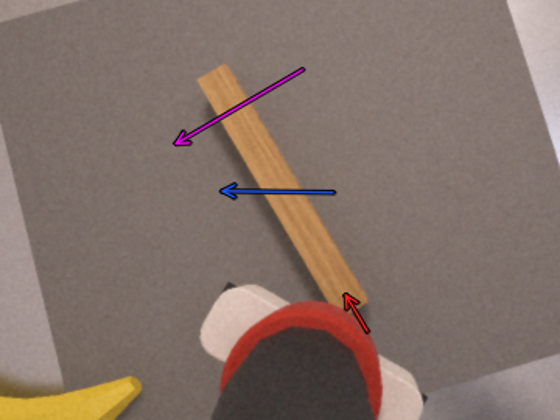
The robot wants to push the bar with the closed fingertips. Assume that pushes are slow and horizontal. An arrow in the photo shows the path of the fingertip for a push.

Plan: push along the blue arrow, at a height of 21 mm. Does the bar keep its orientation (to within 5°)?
No
